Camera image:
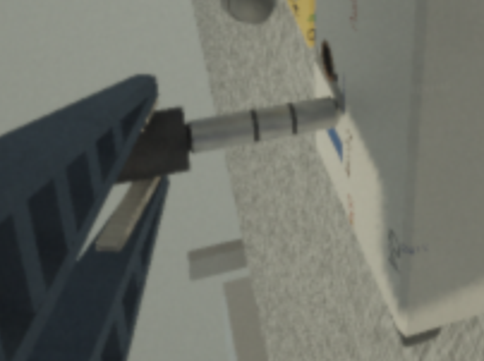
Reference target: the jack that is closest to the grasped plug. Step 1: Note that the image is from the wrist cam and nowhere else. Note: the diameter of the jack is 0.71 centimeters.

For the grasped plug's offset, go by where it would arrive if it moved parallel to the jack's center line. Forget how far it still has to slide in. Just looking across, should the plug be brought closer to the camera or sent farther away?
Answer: farther away
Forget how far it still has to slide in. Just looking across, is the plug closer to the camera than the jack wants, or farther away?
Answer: closer
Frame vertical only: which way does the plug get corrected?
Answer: Toward the top
